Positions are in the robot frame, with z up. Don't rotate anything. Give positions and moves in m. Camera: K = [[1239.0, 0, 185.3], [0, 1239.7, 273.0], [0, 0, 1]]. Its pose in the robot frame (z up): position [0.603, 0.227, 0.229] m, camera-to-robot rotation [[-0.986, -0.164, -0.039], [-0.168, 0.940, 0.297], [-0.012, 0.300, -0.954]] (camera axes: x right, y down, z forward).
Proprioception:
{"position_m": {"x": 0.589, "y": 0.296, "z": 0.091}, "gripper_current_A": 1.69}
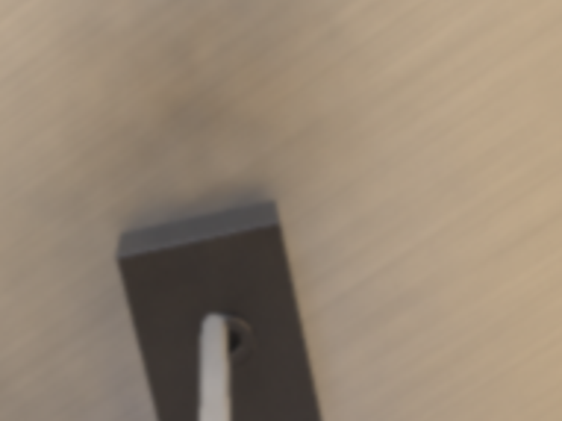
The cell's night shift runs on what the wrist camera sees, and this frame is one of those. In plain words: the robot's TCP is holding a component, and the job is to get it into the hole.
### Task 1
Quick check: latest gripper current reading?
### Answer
1.69 A

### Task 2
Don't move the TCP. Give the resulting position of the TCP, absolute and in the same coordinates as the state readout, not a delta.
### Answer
{"x": 0.589, "y": 0.296, "z": 0.091}

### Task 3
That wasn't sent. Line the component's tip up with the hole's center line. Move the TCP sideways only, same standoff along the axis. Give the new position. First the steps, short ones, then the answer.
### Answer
Now at {"x": 0.589, "y": 0.296, "z": 0.091}
Move by {"x": -0.004, "y": 0.007, "z": 0.000}
x: 0.589 - 0.004 = 0.585
y: 0.296 + 0.007 = 0.303
z: 0.091 + 0.000 = 0.091
Answer: {"x": 0.585, "y": 0.303, "z": 0.091}
